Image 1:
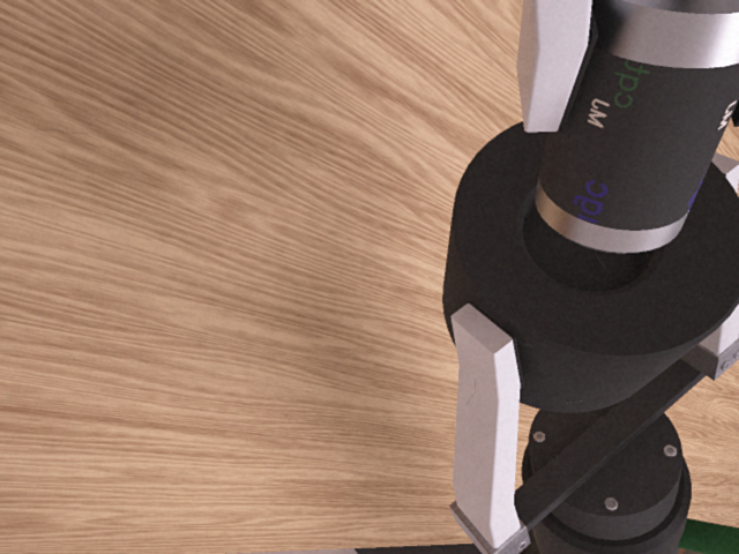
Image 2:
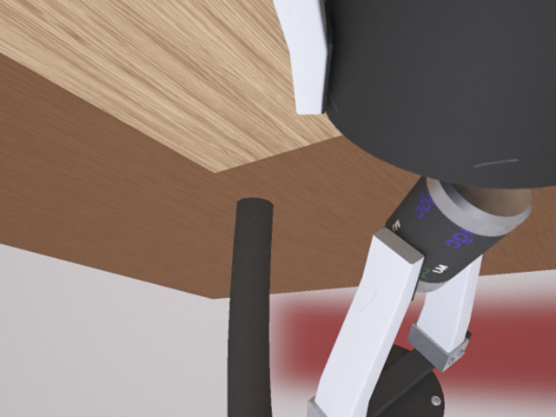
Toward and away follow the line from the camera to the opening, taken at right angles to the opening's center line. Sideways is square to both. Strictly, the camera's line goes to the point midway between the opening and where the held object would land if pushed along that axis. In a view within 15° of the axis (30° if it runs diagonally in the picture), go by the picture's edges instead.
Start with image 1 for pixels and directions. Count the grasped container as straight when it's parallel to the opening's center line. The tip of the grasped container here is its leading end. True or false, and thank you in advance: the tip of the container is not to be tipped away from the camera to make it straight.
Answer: False

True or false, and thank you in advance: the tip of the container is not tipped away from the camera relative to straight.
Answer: True

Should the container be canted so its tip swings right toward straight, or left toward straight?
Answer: Left

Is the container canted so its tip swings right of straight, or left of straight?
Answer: Right

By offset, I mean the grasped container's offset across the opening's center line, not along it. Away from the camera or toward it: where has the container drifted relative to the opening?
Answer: Toward it
